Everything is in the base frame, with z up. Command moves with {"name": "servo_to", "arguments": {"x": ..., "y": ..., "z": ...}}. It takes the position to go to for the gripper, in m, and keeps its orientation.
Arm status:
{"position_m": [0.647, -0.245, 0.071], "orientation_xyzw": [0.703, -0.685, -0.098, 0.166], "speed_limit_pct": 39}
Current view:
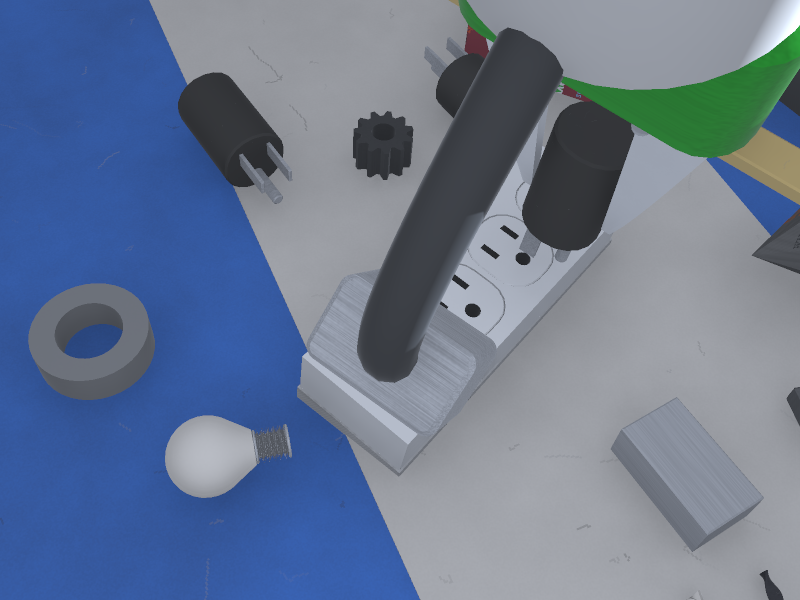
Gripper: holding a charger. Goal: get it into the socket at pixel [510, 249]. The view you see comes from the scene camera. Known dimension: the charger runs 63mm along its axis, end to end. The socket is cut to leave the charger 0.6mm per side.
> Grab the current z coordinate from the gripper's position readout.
0.071 m
